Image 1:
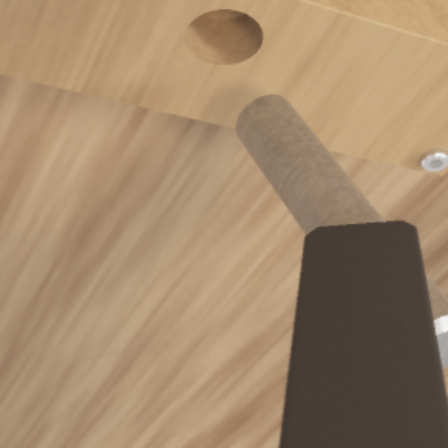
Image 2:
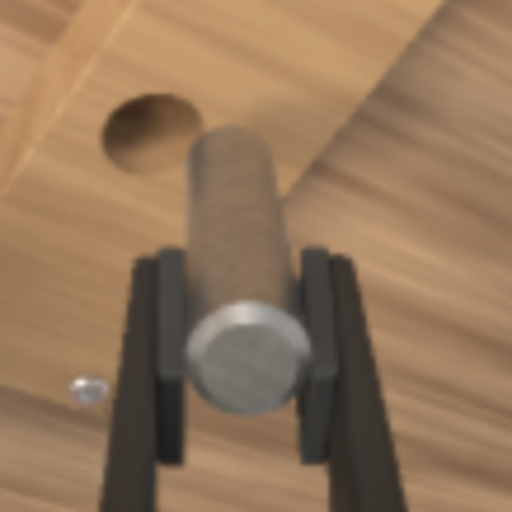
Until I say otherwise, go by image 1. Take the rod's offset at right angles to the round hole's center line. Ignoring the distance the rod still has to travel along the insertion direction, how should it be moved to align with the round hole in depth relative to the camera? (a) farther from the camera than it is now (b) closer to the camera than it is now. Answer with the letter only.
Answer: b
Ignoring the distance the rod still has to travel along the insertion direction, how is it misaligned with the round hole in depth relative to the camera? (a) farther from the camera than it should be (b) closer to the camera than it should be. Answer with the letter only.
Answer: a
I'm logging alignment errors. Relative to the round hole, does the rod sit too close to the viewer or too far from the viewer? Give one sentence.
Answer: It sits too far from the viewer.
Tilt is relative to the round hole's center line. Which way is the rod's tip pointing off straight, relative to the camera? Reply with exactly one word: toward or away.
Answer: away
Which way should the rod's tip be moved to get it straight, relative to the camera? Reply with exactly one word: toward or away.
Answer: toward
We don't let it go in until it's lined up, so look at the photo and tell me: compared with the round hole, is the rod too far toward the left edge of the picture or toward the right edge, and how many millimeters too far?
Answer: Toward the right edge, 5 mm
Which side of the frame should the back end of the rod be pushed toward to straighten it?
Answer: Left
